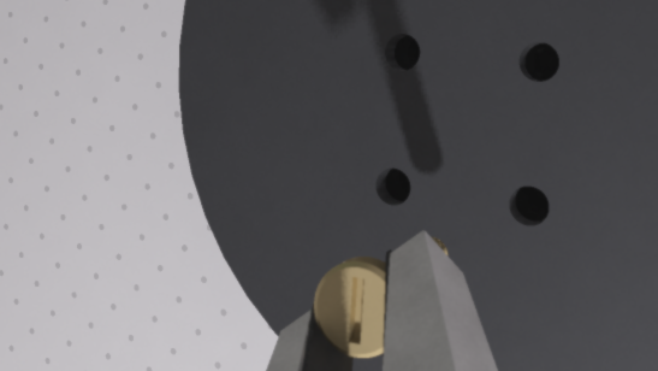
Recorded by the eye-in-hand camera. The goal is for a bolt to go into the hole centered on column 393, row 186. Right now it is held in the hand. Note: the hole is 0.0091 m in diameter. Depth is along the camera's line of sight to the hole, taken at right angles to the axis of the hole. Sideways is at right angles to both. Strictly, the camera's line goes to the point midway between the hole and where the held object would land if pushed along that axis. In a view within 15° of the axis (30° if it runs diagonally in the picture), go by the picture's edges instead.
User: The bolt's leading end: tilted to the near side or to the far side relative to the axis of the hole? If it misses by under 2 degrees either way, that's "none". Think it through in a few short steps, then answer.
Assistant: If it were straight, the bolt would be seen about 21° from end-on
It's seen about 17° from end-on
Its tail end leans 21 - 17 = 4° to the near side, so its leading end points to the far side
Final answer: Far side
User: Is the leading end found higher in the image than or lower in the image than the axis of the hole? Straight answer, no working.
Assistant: Lower
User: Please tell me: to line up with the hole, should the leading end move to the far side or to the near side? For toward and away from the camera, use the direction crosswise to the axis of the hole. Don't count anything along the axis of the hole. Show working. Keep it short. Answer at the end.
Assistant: Leading end at [430, 254], hole at [393, 186]
Gap along the axis ≈ 19.9 mm
Pushed straight in, it lands at [455, 237]
Its miss has a component of 32.5 px to the near side
Scale that way ≈ 3.9 px/mm
Offset = 32.5 / 3.9 = 8.3 mm
Final answer: Far side
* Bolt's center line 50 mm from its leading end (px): [357, 309]
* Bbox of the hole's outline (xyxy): [375, 168, 410, 205]
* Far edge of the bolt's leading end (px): [415, 261]
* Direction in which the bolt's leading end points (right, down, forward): [0.36, 0.05, 0.93]
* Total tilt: 4 degrees
